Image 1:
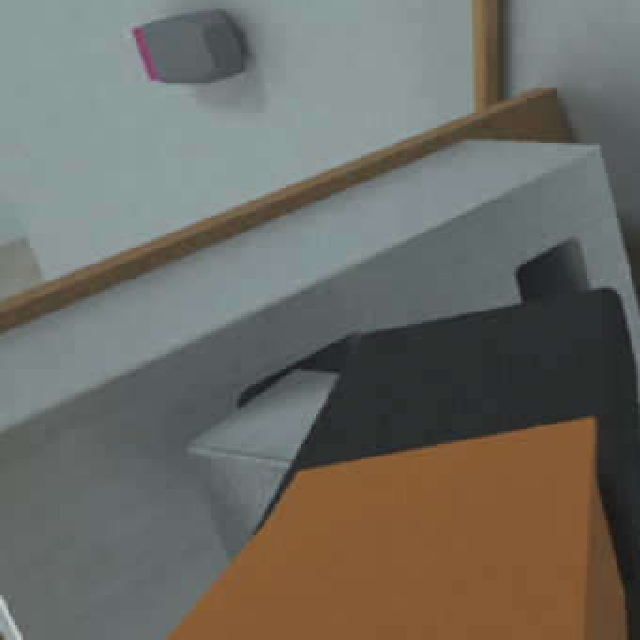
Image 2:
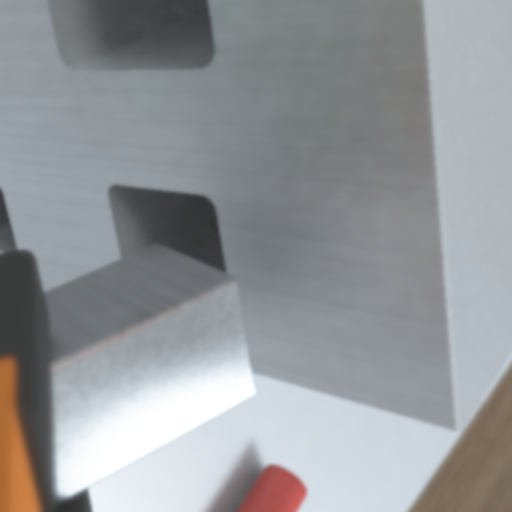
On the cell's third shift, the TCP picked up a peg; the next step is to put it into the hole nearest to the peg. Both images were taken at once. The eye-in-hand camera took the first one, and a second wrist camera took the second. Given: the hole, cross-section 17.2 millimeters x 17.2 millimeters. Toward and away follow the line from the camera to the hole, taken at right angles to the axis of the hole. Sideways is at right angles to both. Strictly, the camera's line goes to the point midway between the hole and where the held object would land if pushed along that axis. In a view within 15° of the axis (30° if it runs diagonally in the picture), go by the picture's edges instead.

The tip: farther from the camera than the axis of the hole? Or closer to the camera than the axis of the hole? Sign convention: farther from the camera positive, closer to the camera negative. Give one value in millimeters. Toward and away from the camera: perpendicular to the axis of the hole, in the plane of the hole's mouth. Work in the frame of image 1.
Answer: -8.3

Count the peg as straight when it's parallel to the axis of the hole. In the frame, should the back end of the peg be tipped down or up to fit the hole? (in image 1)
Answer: down

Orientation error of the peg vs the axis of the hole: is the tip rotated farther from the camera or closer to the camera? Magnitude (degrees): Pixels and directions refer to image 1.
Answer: Closer, 11 degrees

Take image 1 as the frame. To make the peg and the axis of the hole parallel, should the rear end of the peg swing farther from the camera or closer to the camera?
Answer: Closer

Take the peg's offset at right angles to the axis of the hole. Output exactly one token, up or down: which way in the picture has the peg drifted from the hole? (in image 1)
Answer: down
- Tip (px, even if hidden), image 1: (265, 468)
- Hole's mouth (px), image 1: (326, 423)
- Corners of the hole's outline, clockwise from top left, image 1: (232, 395), (367, 324), (408, 448), (283, 528)
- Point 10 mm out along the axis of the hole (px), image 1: (370, 445)
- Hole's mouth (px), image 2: (167, 249)
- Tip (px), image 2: (205, 314)
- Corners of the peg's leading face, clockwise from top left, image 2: (160, 245), (238, 279), (254, 389), (177, 344)
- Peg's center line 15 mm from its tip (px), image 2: (99, 367)
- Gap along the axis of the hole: 7.8 mm
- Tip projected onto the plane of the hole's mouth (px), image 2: (240, 283)
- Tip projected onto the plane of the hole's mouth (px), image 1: (234, 448)

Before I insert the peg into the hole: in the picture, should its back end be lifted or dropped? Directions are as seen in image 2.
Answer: Dropped

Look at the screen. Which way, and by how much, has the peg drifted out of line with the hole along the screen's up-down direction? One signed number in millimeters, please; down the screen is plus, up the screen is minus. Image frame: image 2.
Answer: +8.9 mm

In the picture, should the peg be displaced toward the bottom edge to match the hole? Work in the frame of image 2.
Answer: No
